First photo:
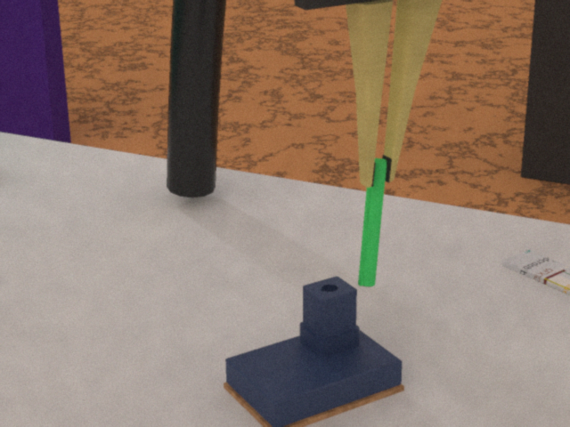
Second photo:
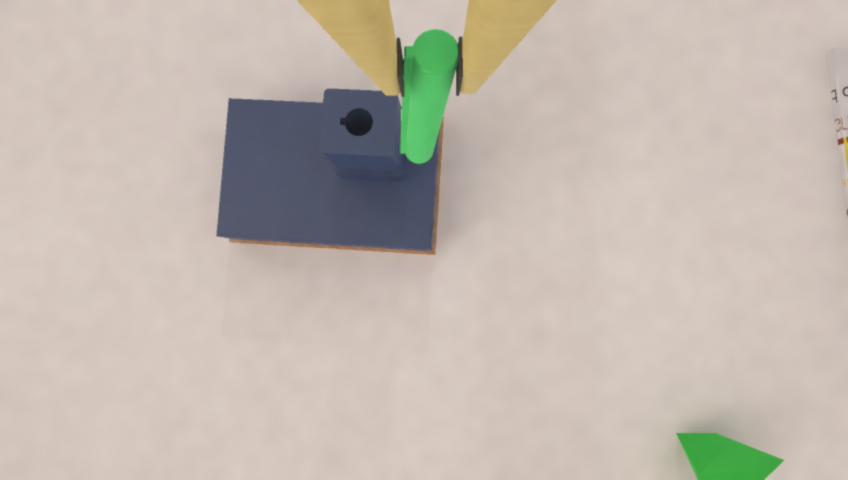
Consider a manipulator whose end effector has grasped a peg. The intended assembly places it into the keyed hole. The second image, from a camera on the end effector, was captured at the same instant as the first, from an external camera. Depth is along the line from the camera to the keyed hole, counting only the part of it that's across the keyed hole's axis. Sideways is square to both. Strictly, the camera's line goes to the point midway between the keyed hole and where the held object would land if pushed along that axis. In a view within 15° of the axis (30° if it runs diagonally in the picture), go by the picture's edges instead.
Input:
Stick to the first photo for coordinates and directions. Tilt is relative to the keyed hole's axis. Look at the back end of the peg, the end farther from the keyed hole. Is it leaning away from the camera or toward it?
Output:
Away

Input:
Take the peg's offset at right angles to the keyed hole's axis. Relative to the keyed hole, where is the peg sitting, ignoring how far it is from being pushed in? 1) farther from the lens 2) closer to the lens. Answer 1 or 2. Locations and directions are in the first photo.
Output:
1

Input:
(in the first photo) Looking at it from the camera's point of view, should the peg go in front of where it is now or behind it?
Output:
front

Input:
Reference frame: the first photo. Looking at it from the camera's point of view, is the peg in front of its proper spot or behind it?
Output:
behind

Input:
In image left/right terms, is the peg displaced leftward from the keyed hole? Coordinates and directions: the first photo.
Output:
No

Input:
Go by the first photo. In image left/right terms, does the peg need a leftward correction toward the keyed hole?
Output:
Yes

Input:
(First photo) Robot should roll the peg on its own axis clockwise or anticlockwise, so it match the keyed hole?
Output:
clockwise

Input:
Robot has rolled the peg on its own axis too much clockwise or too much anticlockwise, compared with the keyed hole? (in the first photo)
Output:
anticlockwise

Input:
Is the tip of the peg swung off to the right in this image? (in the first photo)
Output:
No.
